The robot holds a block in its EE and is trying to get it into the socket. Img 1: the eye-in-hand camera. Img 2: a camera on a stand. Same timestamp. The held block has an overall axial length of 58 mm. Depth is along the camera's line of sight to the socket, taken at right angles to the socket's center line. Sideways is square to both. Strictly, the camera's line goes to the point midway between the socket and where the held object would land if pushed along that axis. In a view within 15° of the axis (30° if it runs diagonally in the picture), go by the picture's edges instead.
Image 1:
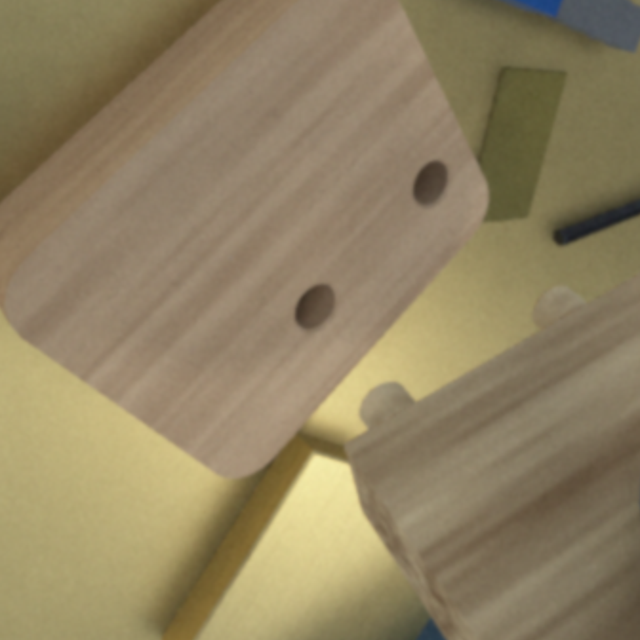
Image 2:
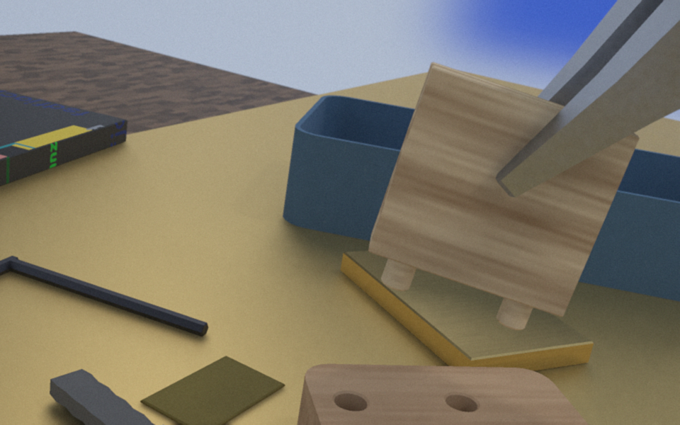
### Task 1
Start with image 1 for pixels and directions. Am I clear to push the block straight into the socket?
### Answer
Not yet. Swing the block's back end 9.3° up in the image and 2.1° farther from the camera, pivoting on its leading end. Roll it 18.7° counterclockwise, as seen from its back end. Move the block 6.7 mm up in the image and 1.8 mm farther from the camera. Then push it straight in.

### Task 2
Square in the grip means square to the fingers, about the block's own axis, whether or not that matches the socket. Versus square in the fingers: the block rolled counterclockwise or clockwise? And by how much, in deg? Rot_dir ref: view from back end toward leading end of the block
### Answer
2.0° clockwise
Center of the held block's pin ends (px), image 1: x=467, y=350
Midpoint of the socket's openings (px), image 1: x=376, y=244
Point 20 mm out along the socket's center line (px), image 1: x=452, y=290
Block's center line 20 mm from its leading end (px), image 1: x=556, y=439
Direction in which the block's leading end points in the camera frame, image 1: [-0.47, -0.48, 0.74]
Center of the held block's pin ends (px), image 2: x=452, y=304
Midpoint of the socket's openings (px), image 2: x=407, y=401
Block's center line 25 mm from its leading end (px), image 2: x=485, y=218
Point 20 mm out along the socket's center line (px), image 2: x=420, y=336
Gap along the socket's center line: 29.8 mm
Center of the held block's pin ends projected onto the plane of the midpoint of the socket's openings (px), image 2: x=431, y=401
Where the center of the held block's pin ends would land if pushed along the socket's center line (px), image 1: x=351, y=271
